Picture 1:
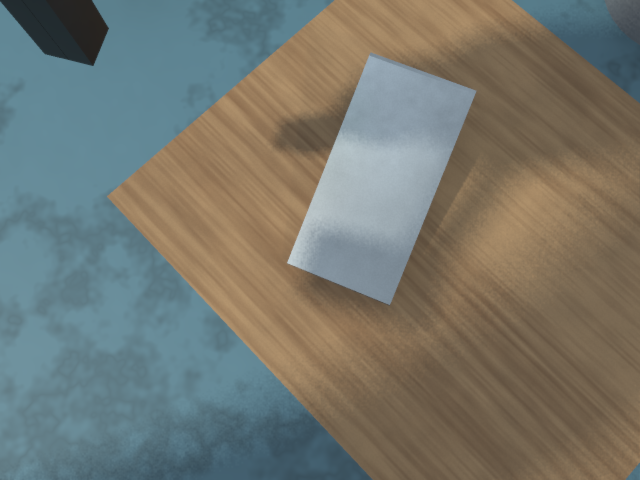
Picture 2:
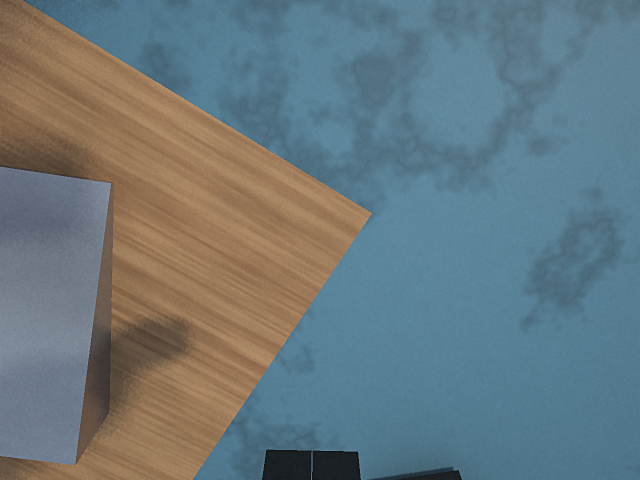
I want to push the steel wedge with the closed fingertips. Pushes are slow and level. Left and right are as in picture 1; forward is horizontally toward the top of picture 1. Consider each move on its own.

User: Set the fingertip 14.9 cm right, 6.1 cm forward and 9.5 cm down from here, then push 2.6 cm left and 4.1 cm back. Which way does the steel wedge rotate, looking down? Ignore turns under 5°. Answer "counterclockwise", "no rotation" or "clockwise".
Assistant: counterclockwise

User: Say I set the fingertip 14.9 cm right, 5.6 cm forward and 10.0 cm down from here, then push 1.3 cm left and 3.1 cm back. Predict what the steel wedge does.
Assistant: It slides along with almost no turn.
